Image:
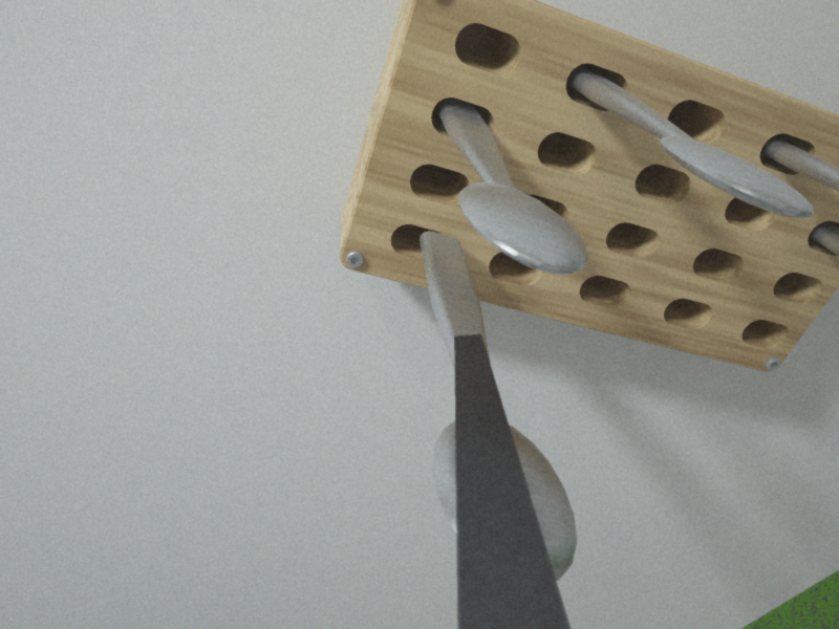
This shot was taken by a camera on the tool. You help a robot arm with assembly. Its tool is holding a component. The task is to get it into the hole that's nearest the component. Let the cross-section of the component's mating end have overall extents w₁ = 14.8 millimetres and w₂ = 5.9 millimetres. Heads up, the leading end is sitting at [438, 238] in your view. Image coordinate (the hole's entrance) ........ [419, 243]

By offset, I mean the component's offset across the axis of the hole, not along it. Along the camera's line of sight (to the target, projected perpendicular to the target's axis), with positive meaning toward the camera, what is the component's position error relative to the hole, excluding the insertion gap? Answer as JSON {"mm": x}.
{"mm": 1.7}
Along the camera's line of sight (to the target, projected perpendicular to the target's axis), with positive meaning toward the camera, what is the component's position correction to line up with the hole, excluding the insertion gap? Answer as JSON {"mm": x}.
{"mm": -1.7}
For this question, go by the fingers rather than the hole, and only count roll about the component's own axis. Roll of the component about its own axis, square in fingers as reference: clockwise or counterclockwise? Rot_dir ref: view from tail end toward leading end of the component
Clockwise
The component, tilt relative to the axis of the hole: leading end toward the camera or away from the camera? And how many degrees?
Away, 1 degree
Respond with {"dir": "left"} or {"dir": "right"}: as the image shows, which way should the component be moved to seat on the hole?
{"dir": "left"}
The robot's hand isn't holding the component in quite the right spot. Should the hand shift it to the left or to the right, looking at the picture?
It should shift it to the left.
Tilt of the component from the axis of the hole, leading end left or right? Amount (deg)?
0 degrees
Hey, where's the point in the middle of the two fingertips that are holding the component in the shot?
[469, 356]
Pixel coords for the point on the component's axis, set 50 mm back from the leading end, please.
[456, 307]
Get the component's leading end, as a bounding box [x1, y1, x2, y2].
[426, 231, 451, 244]
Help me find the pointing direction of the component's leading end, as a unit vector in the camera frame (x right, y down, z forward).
[-0.07, -0.50, 0.86]
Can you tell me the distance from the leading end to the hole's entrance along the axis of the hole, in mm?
3.2 mm
